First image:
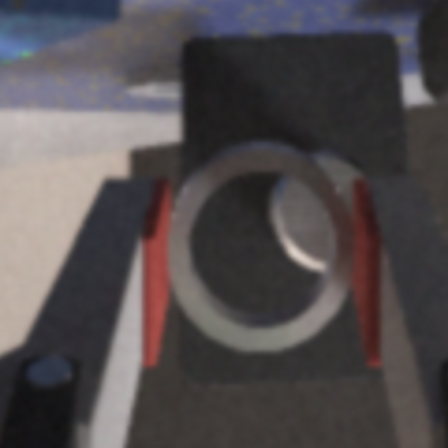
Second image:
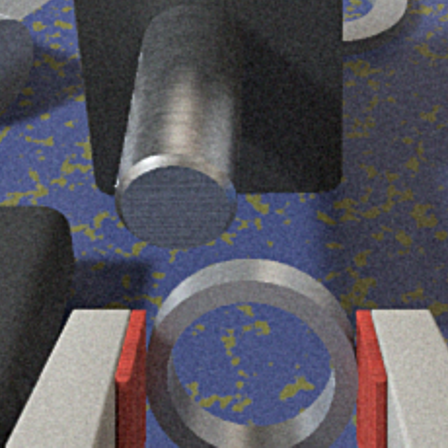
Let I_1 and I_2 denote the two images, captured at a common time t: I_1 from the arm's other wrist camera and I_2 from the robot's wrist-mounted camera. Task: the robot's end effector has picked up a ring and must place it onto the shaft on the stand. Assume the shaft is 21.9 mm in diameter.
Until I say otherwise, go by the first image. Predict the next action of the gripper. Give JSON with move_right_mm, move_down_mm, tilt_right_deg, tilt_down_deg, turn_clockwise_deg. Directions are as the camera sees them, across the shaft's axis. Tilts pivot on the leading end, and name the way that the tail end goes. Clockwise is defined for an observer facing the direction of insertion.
{"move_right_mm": 14.0, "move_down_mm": -4.0, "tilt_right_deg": -2, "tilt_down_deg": -15, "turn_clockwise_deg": 0}
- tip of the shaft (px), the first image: (328, 209)
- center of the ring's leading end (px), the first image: (260, 237)
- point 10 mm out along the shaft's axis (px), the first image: (332, 210)
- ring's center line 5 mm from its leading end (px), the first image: (261, 247)
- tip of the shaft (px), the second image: (175, 208)
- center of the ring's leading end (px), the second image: (252, 353)
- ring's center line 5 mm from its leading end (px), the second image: (250, 375)
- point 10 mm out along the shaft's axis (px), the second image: (170, 251)
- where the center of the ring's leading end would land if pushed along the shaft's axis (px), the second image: (254, 191)
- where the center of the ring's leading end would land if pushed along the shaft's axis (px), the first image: (258, 232)
